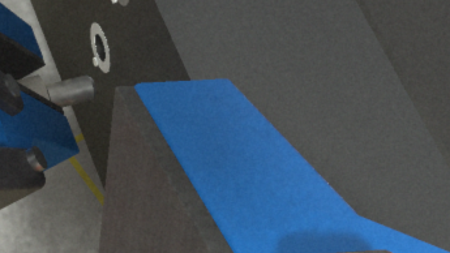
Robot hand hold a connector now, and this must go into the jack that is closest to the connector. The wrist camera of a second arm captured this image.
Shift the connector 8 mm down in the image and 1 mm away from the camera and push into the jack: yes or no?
No. That move goes the wrong way. Shift the connector 8 mm up in the image and 1 mm away from the camera. Then slide it straight in.
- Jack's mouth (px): (100, 47)
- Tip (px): (93, 86)
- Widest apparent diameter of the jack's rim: 29 px
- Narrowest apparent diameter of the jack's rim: 9 px
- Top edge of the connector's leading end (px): (90, 77)
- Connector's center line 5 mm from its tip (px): (70, 92)
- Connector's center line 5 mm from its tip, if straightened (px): (70, 92)
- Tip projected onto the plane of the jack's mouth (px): (110, 82)
